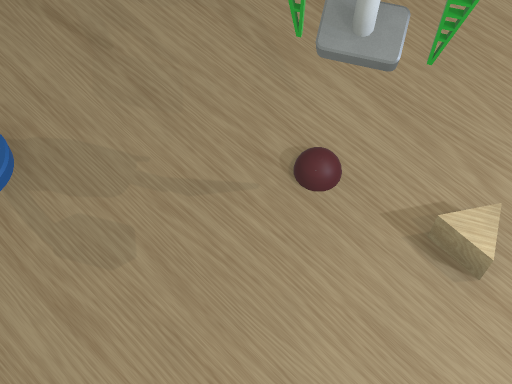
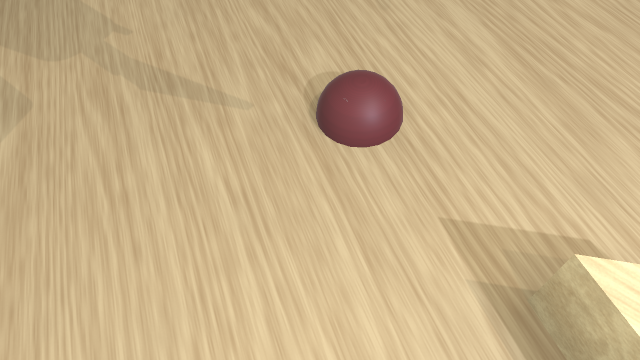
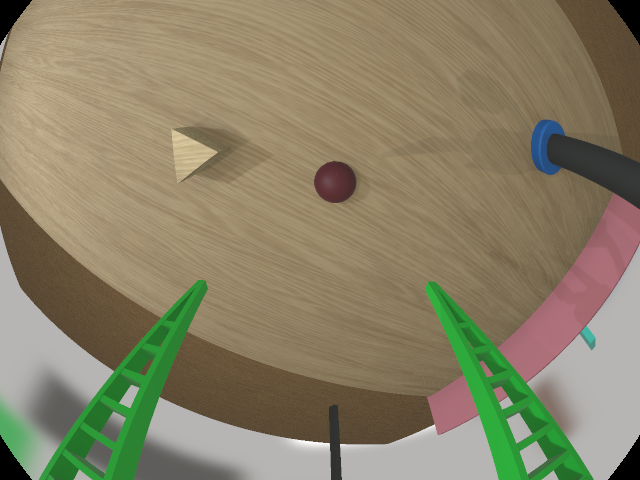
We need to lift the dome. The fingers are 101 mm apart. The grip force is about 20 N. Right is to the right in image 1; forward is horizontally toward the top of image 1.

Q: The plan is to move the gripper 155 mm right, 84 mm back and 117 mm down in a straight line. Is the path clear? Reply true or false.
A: true
